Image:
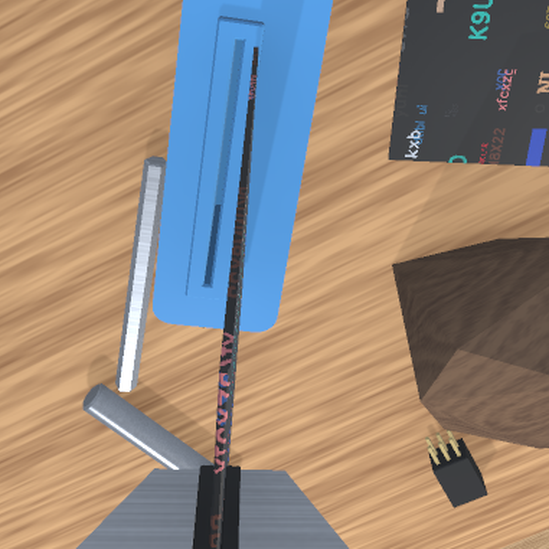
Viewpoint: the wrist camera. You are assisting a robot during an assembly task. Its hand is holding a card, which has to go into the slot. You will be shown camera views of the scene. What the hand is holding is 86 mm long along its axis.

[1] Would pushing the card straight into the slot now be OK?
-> No. Turn the card 4 degrees clockwise, as seen from its back end. Move the card 0.005 m left. Then push it straight in.
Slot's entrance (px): [221, 171]
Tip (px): [247, 177]
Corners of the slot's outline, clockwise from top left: [234, 44], [242, 45], [210, 282], [204, 281]
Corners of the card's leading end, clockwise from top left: [253, 53], [258, 53], [242, 286], [238, 286]
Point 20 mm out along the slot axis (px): [214, 223]
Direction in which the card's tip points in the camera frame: [-0.05, -0.39, 0.92]
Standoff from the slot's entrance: 0.001 m
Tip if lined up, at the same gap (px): [221, 174]
